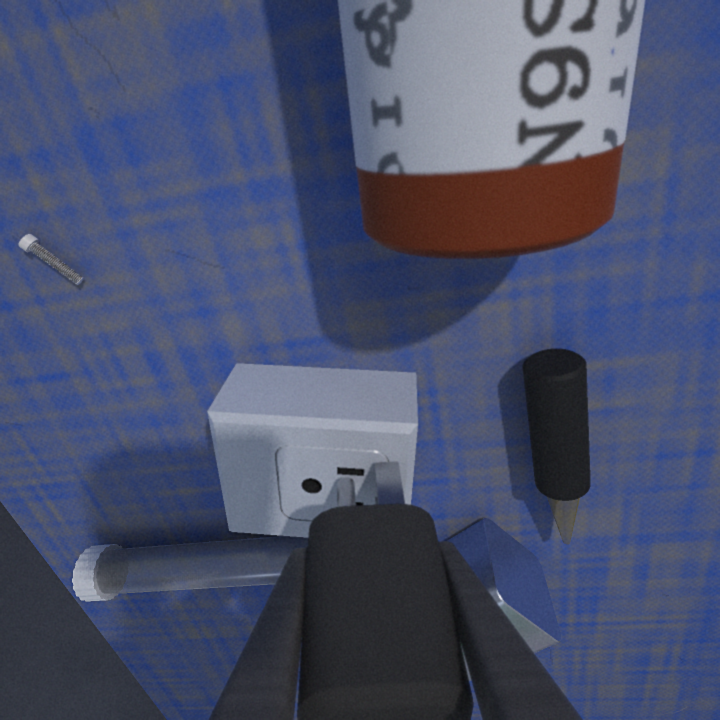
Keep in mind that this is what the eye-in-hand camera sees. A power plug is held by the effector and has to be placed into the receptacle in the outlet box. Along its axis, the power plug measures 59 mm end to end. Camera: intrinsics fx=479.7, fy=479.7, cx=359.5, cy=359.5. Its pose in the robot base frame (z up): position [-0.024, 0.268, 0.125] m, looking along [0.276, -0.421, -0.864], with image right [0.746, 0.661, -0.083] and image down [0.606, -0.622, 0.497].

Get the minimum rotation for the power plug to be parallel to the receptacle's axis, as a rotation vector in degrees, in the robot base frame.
[5, -5, 0]

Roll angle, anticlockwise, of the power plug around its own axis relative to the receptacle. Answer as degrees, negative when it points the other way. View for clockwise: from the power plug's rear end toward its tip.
2

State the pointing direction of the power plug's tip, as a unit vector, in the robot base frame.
[-0.09, -0.08, -0.99]

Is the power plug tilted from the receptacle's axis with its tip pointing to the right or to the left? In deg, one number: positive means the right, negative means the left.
-7

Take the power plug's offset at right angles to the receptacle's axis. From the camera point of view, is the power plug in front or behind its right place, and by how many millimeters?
In front, 5 mm

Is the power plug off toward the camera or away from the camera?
toward the camera

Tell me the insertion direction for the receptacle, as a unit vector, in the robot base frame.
[0.00, 0.00, -1.00]
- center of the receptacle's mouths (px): x=332, y=487
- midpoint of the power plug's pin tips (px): x=367, y=481
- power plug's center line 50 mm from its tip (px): x=382, y=677
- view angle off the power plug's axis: 44°
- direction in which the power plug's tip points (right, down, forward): [-0.04, -0.50, 0.87]
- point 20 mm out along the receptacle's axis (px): x=321, y=546
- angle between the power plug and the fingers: 17°
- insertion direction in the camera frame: [0.08, -0.50, 0.86]
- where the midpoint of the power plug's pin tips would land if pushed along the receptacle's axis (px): x=367, y=478
